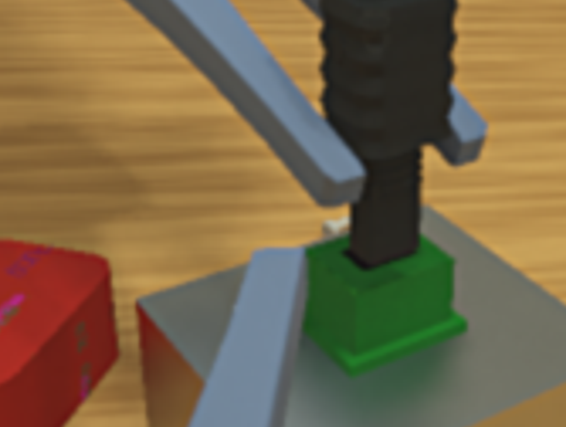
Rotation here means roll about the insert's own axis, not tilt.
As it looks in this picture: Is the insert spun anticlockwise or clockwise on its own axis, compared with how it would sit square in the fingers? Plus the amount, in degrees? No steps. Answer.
0°
